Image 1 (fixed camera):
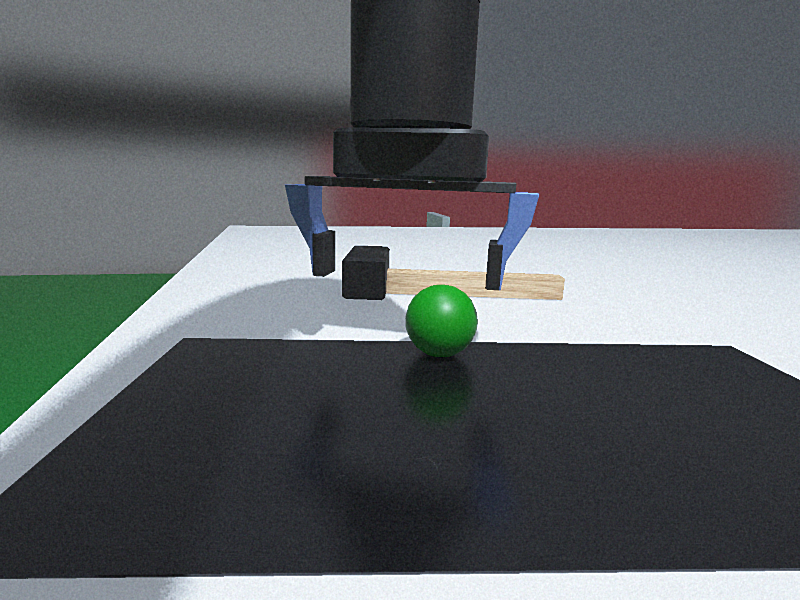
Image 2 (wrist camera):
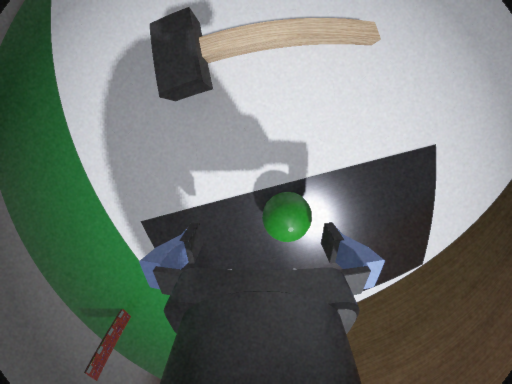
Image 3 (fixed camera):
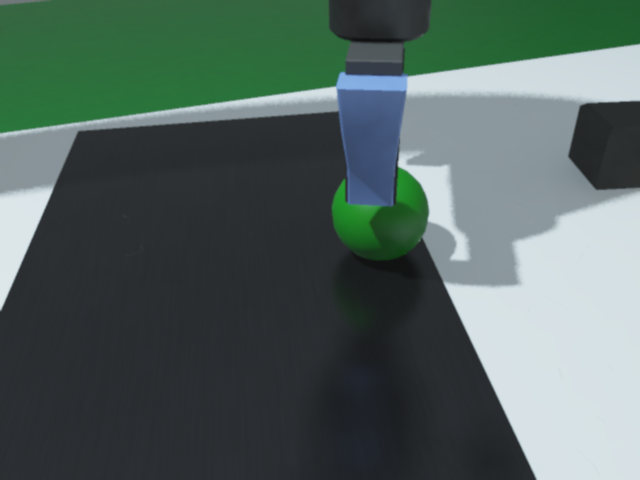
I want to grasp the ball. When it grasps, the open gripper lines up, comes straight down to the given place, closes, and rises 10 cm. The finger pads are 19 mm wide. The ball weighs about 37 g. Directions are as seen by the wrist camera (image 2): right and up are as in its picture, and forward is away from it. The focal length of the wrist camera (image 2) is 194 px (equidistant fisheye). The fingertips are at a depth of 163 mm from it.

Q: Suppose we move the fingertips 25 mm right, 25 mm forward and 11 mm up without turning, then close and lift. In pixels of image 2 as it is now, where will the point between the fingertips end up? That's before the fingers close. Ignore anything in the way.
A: (286, 217)

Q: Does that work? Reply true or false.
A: true

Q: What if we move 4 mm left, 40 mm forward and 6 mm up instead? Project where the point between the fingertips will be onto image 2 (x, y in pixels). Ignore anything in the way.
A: (257, 221)
